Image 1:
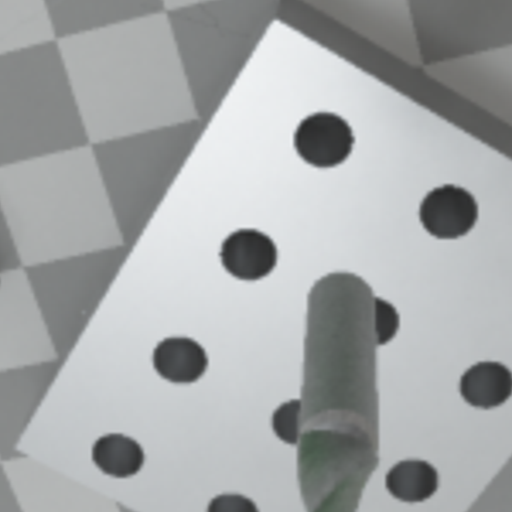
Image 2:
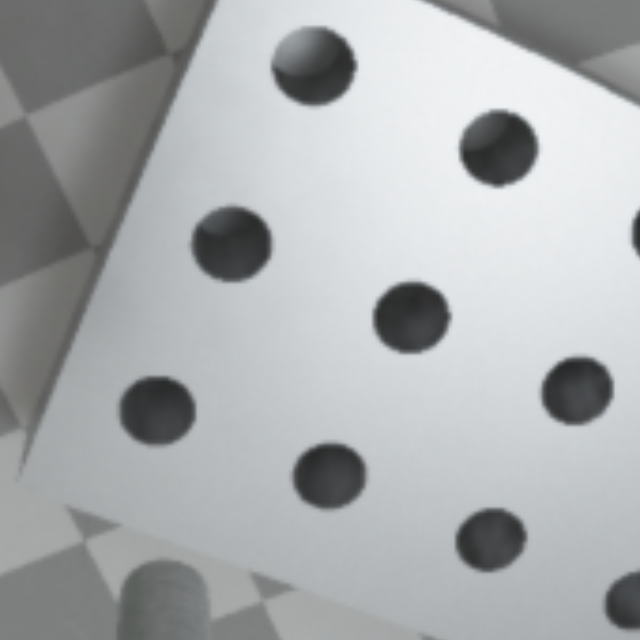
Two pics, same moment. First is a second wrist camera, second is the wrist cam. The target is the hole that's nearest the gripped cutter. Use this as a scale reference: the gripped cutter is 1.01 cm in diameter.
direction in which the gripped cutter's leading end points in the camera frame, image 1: [0.00, -0.36, 0.93]
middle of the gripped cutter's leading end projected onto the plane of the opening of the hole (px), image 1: [344, 151]
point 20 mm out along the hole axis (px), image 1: [321, 180]
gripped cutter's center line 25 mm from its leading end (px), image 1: [339, 385]
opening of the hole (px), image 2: [157, 411]
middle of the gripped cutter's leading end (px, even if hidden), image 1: [341, 298]
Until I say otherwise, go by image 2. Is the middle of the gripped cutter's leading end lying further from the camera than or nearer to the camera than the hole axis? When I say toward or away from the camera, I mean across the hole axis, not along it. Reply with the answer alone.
nearer
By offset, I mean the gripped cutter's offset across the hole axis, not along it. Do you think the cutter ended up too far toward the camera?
Yes
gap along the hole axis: 60 mm
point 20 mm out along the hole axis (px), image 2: [155, 470]
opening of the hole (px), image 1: [323, 140]
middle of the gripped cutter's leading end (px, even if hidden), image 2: [164, 594]
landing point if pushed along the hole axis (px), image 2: [168, 385]
